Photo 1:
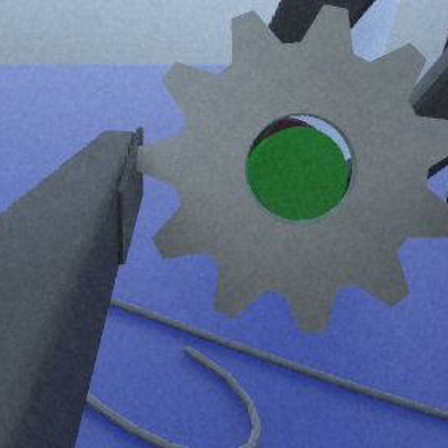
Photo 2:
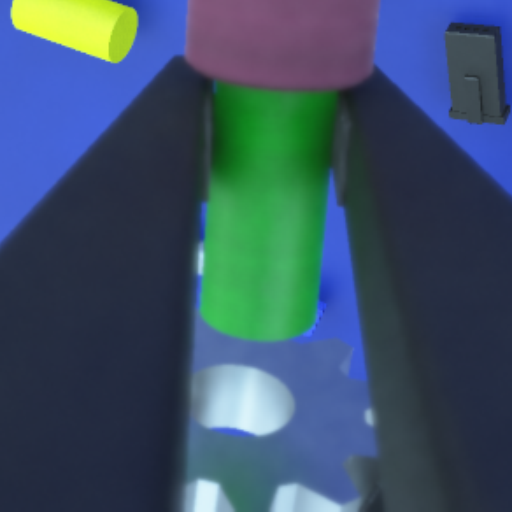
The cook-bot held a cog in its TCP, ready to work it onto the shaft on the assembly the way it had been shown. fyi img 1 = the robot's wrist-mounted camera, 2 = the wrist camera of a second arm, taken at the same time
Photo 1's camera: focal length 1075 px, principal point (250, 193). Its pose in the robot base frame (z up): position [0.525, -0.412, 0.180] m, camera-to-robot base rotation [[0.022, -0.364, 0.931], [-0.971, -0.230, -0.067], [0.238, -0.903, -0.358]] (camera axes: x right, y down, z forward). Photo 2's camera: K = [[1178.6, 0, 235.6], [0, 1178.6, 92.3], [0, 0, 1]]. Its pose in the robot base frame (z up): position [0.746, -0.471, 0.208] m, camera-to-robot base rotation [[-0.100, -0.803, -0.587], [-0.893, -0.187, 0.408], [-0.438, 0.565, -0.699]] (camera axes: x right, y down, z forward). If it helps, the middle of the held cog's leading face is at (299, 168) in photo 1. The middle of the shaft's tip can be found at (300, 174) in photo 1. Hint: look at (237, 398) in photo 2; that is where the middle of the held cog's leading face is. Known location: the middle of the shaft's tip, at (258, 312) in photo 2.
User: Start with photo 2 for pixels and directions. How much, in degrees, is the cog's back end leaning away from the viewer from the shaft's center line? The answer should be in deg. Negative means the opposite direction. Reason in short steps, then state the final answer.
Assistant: Leading end at (237, 398)
10 mm back along its center line: (227, 473)
If it were straight, that would be at (231, 478)
The difference has a component of 4.4 px away from the viewer
At about 5.41 px/mm, that's 4.4 / 5.41 = 0.8 mm
Its back end leans asin(0.8 / 10) = 5° that way, so its leading end points toward the viewer
So: +5
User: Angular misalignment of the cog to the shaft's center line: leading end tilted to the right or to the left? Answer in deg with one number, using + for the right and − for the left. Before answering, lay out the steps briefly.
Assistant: Leading end at (237, 398)
10 mm back along its center line: (227, 473)
If it were straight, that would be at (231, 478)
The difference has a component of 4.7 px to the left
At about 9.02 px/mm, that's 4.7 / 9.02 = 0.5 mm
Its back end leans asin(0.5 / 10) = 3° that way, so its leading end points to the right
So: +3
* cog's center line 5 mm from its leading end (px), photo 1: (300, 168)
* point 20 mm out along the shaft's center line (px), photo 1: (321, 171)
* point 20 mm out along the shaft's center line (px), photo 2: (244, 476)
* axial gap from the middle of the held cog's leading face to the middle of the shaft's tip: 10.7 mm
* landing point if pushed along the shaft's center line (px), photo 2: (244, 309)
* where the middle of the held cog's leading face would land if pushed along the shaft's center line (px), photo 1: (290, 169)
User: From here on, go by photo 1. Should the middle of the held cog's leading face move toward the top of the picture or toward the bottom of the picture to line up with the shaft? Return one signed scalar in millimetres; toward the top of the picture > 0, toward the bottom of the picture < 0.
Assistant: -0.6
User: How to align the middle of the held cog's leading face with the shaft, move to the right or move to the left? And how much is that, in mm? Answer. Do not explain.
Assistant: 1.4 mm right
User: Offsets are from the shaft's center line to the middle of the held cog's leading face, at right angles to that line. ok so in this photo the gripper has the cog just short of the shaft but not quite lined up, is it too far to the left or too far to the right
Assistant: too far to the left
